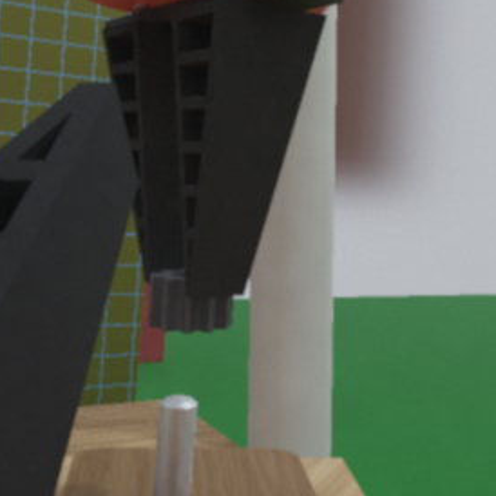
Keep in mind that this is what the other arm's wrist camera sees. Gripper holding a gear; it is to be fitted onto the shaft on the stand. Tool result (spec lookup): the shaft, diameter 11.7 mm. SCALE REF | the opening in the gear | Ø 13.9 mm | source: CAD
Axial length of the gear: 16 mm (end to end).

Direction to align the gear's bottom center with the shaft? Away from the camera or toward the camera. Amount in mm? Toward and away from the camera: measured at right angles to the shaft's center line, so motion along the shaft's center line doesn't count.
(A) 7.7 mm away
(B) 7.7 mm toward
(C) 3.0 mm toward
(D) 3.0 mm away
B
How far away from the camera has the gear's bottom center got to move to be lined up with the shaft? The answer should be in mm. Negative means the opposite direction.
-7.7
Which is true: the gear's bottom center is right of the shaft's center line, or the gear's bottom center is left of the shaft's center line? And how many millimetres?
1.9 mm right
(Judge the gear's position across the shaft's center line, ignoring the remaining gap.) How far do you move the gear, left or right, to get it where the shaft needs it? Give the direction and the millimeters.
1.9 mm left
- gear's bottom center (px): x=190, y=324
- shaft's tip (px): x=178, y=399
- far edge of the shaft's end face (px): x=179, y=395
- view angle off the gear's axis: 78°
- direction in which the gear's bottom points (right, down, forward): [-0.04, 1.00, 0.01]
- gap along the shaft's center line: 22.2 mm
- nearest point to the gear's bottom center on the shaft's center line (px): x=184, y=329
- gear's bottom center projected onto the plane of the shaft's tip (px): x=185, y=393
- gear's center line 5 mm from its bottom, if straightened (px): x=191, y=309
